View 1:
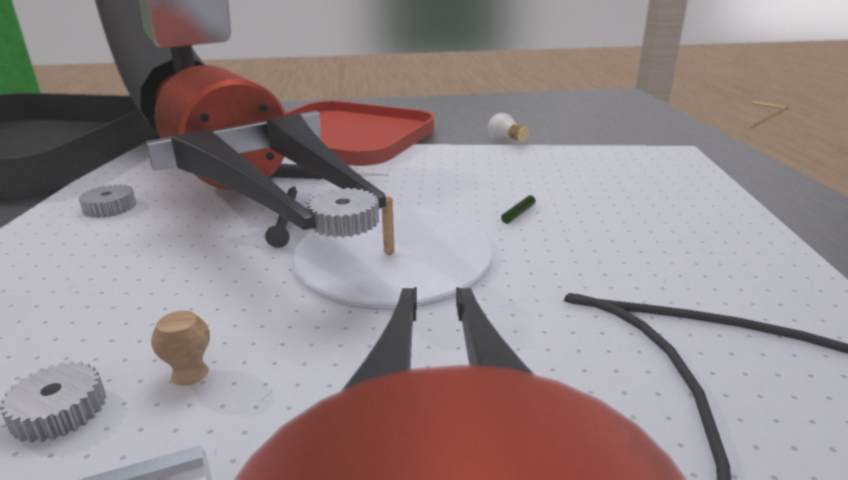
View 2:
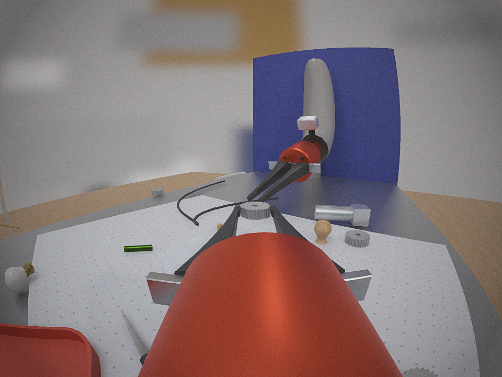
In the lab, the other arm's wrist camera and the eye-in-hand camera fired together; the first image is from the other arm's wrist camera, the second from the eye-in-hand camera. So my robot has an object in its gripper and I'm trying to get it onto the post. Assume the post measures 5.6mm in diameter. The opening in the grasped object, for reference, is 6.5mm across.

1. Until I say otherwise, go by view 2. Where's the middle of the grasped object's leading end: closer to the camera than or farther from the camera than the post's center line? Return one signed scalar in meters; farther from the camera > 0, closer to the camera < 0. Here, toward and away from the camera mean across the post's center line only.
+0.0155

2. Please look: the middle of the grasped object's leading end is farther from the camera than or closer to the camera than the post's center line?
farther

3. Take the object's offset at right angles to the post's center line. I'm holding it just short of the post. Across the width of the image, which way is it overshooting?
To the right.

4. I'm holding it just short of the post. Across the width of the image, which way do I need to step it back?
To the left.

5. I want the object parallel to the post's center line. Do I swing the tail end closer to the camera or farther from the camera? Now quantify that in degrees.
0 deg
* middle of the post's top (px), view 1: [386, 196]
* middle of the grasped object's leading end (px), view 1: [344, 221]
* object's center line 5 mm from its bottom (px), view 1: [343, 211]
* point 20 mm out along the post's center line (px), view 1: [385, 157]
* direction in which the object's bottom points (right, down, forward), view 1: [0.01, 0.89, 0.46]
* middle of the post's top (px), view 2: [219, 223]
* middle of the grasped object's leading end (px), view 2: [255, 214]
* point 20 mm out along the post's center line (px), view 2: [218, 202]
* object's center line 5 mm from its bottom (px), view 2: [255, 209]
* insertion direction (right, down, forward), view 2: [0.00, 0.98, 0.20]
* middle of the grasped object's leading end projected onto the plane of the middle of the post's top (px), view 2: [255, 217]
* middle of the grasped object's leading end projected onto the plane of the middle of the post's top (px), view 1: [344, 227]

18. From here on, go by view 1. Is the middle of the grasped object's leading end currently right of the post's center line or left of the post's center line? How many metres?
left, 0.0198 m

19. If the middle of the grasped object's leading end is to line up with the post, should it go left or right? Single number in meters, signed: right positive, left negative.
+0.0198
